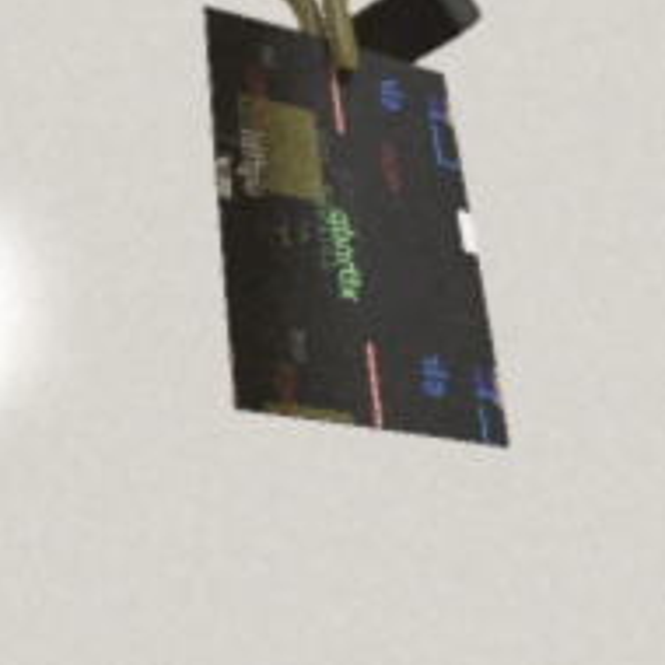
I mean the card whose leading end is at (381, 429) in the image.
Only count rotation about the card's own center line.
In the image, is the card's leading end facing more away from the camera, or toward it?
toward
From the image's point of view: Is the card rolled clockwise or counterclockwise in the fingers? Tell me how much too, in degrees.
19 degrees counterclockwise
